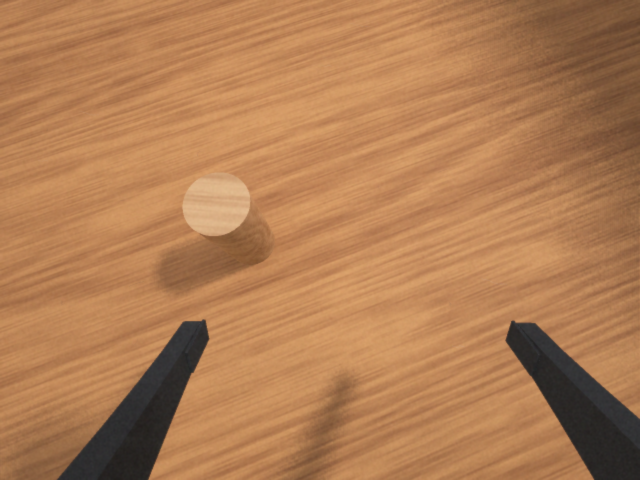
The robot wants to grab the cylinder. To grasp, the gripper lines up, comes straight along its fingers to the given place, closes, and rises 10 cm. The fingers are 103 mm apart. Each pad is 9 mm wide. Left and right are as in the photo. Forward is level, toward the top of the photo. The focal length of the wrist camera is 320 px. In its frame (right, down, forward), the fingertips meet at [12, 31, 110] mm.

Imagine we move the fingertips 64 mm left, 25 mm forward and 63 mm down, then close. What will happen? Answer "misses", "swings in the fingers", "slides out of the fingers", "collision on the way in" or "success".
misses
